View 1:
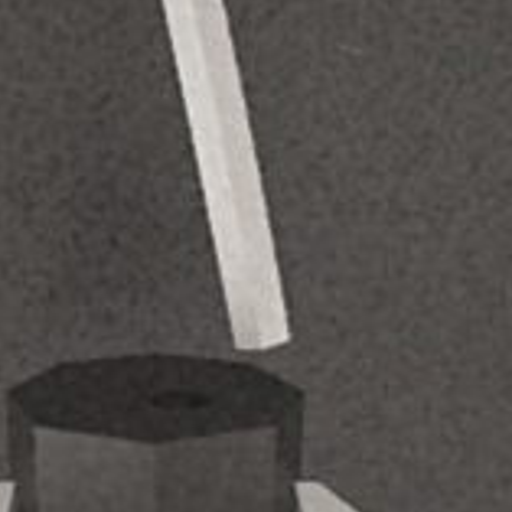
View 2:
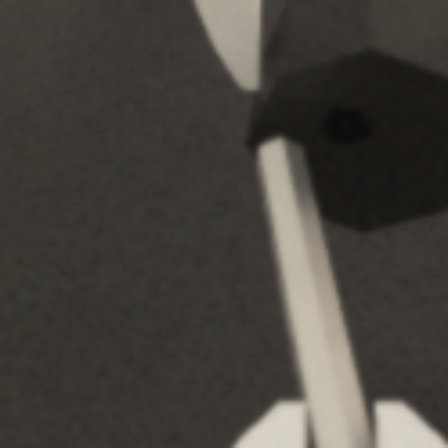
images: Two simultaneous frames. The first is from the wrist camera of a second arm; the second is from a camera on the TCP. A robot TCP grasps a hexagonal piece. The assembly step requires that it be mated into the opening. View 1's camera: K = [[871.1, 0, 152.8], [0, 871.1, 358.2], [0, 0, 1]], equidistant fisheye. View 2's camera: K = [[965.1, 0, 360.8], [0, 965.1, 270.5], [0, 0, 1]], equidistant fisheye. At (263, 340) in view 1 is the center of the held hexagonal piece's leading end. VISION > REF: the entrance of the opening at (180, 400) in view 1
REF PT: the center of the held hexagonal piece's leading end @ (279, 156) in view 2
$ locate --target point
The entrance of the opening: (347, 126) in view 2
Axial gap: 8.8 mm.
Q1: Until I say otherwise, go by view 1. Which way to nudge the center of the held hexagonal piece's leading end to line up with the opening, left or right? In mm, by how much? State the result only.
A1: 11 mm left

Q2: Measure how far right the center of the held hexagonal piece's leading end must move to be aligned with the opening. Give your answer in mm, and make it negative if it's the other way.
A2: -11
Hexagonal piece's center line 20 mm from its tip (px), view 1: (235, 199)
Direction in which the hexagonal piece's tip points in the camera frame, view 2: [-0.19, -0.72, 0.67]
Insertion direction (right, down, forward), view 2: [0.02, -0.73, 0.68]
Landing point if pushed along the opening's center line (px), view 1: (260, 400)

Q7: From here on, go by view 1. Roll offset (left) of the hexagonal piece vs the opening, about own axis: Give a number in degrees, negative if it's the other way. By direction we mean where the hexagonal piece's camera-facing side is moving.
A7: -22.3
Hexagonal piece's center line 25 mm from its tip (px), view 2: (300, 259)
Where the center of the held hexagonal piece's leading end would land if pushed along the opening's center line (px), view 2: (283, 125)
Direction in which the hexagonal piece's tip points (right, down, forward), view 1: [0.21, 0.94, 0.26]

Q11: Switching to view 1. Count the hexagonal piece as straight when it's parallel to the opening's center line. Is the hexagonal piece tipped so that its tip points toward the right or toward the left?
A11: Its tip points toward the right.

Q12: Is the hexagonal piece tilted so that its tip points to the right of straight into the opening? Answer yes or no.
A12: yes
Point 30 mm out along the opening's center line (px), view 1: (182, 186)

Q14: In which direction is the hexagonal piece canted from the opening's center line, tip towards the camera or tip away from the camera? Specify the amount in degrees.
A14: 1.1° away
